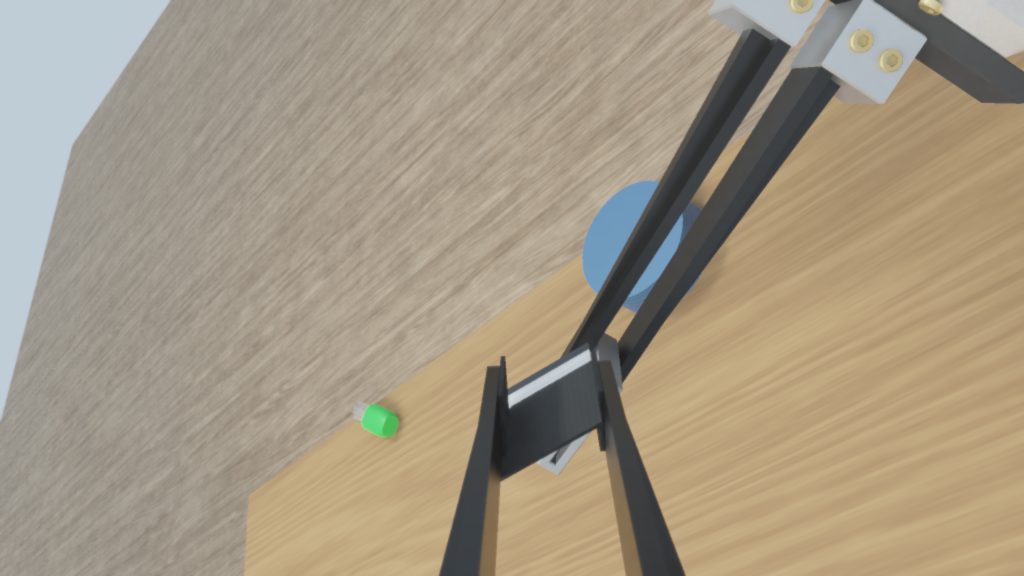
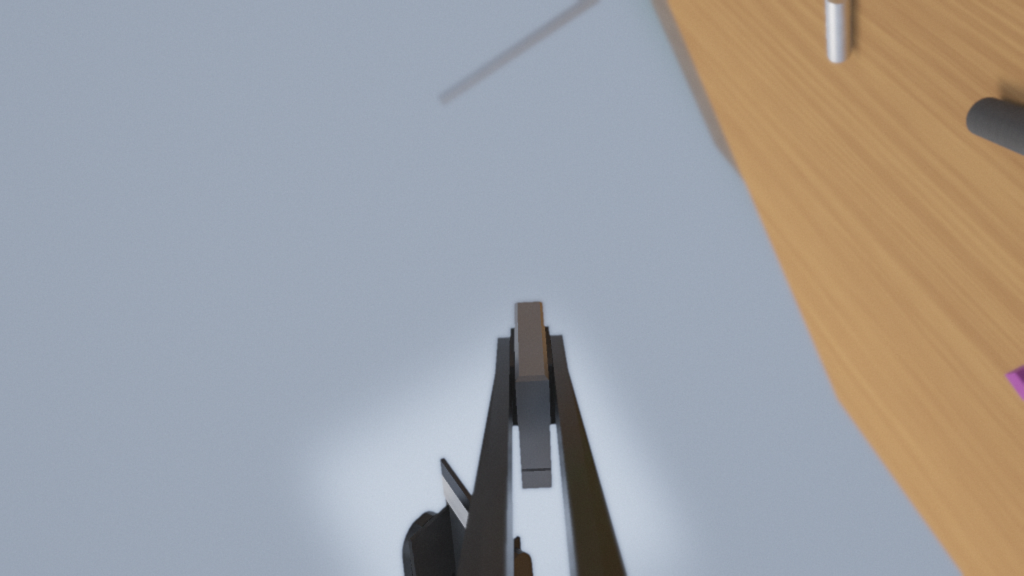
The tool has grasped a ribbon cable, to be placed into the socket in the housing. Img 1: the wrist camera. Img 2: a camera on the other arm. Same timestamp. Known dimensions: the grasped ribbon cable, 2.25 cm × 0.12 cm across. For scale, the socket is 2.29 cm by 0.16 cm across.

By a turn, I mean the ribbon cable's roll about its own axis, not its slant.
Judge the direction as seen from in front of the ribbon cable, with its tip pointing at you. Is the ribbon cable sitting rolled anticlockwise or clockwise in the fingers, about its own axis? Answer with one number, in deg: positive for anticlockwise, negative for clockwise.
-29.2
